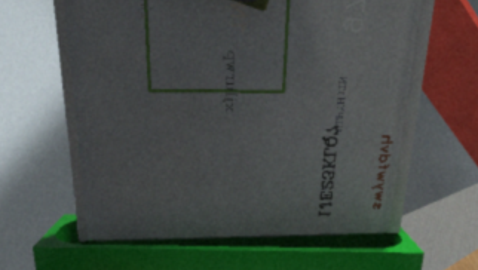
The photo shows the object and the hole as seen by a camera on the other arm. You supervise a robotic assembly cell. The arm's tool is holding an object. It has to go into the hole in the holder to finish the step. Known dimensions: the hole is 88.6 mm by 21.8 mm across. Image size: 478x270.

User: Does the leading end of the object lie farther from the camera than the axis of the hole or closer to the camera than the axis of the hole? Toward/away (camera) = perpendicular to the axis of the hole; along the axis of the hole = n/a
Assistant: Farther
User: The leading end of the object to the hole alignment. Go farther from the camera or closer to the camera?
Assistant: Closer
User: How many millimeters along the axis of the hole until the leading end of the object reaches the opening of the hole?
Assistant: 0 mm
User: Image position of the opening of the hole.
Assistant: (229, 231)
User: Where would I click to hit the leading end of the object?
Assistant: (239, 227)
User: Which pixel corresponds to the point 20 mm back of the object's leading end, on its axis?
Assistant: (241, 151)
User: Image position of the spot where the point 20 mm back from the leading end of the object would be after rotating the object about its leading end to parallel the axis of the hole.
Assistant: (241, 151)
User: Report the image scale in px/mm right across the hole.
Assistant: 3.8
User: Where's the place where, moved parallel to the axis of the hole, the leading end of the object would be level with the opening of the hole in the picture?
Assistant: (239, 228)
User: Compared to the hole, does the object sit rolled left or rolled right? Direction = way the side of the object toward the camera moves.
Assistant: Right
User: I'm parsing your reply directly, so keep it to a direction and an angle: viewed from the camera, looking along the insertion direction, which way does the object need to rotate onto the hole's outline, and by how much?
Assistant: clockwise 7°
